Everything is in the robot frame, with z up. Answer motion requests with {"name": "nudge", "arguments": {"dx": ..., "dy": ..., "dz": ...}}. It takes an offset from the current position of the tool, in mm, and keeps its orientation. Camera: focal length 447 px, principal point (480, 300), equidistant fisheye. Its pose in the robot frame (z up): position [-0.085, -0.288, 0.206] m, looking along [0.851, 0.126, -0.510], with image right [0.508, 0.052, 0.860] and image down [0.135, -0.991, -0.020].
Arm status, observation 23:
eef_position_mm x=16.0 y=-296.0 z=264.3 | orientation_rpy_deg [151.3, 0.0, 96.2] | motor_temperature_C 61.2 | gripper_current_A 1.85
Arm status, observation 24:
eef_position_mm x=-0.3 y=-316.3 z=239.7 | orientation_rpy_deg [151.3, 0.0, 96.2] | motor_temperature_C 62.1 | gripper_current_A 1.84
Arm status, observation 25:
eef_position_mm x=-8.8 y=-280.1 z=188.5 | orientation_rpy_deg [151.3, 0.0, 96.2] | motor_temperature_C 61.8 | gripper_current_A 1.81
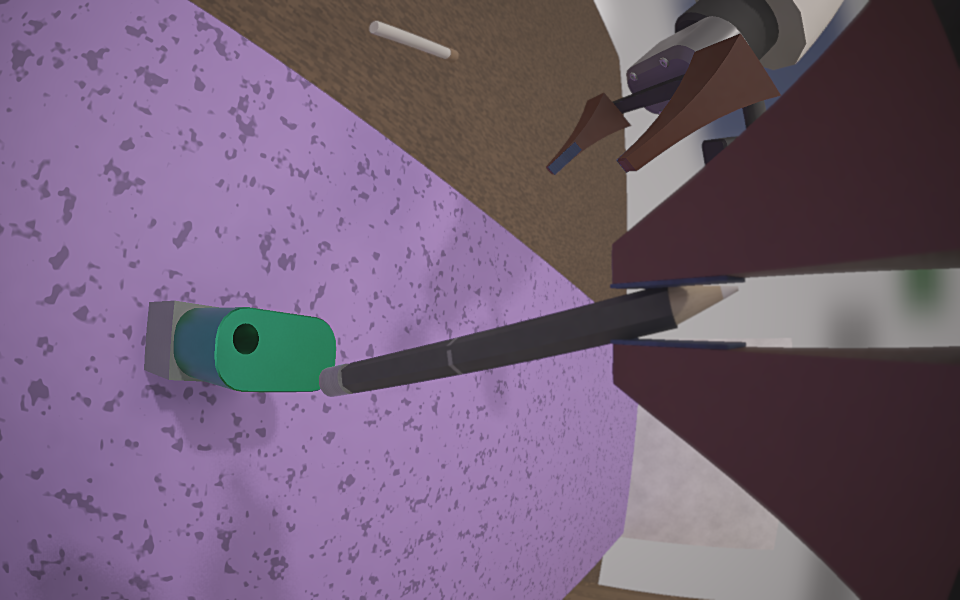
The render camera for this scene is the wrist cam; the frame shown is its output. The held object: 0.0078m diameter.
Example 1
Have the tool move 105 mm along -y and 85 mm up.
{"name": "nudge", "arguments": {"dx": 0.0, "dy": -105.0, "dz": 85.0}}
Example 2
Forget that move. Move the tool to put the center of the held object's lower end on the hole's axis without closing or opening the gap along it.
{"name": "nudge", "arguments": {"dx": -3.8, "dy": 9.6, "dz": 0.0}}
